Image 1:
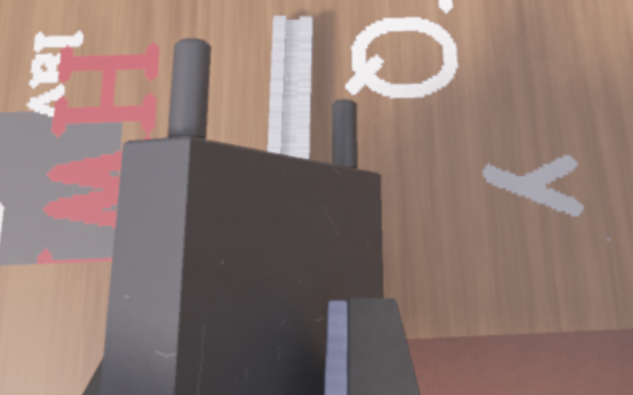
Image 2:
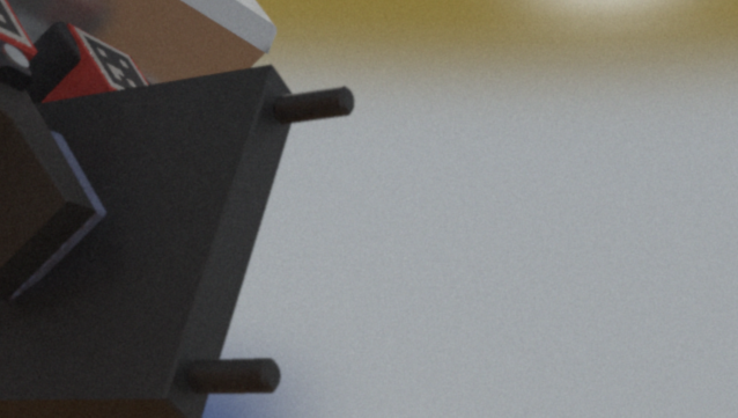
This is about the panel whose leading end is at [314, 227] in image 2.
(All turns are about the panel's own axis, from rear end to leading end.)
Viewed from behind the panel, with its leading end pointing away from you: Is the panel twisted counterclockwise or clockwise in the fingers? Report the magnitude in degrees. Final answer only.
23° counterclockwise

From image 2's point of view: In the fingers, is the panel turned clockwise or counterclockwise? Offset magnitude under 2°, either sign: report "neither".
Clockwise

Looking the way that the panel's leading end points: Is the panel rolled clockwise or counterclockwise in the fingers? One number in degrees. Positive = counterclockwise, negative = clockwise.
23

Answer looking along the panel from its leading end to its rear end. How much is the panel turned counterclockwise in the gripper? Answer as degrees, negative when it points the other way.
-23
